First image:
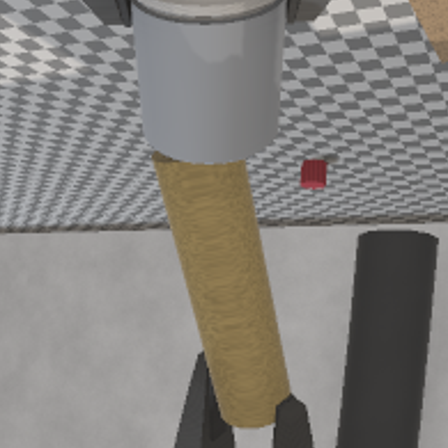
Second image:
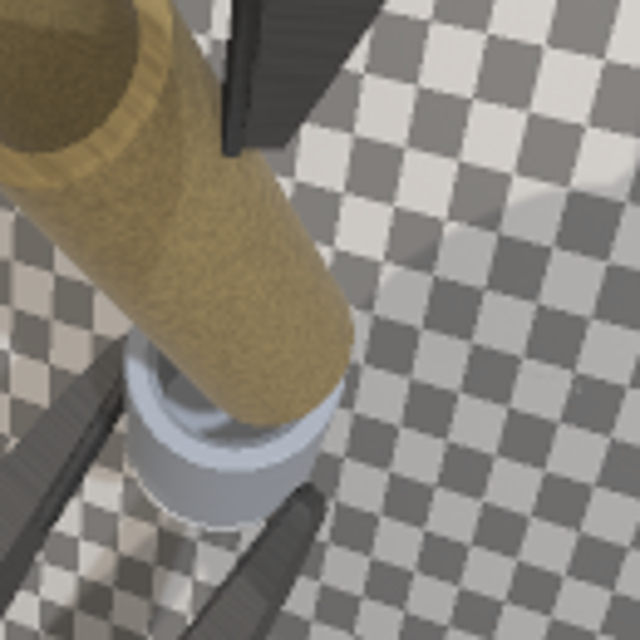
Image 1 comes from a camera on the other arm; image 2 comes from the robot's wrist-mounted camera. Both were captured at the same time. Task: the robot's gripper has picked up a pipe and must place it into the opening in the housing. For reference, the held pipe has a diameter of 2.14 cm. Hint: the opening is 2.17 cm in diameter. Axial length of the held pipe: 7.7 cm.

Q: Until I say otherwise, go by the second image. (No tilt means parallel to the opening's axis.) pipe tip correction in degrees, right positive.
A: -19
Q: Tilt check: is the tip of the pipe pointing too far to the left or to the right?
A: right
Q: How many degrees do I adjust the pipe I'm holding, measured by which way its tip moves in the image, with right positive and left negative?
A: -19°
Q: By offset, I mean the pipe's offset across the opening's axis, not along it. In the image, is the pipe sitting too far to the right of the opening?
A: Yes
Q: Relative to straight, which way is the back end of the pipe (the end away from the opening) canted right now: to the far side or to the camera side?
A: Camera side
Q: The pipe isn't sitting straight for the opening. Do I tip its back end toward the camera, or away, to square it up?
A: Away
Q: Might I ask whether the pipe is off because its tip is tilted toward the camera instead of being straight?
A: No
